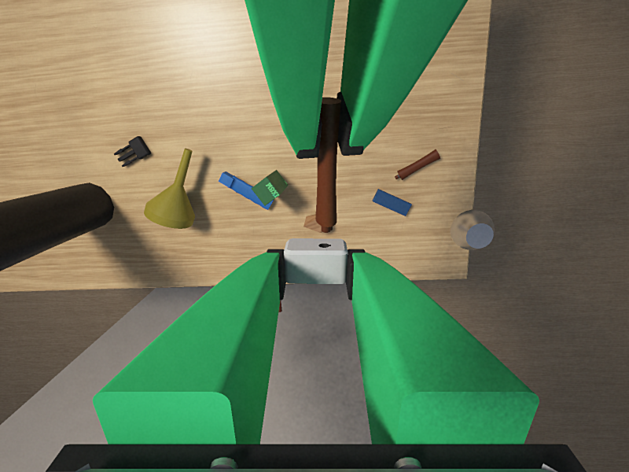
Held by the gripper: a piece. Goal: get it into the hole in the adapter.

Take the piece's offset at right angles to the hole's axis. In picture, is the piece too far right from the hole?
Yes
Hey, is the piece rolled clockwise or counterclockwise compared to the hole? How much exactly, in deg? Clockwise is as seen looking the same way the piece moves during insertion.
Hard to tell from this view: somewhere between 6° clockwise and 35° counterclockwise. A closer look or another angle would help.
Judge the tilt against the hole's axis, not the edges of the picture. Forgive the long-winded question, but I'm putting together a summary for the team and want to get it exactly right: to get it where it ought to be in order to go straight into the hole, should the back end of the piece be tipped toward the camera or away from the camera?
Away
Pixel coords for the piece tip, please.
[325, 230]
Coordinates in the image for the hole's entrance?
[324, 245]
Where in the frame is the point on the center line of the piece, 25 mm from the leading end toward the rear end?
[326, 178]
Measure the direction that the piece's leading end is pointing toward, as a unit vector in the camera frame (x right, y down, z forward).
[0.00, 0.84, 0.55]
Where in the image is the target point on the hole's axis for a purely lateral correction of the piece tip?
[324, 231]
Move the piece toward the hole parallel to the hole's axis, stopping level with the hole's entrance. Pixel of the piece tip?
[325, 244]
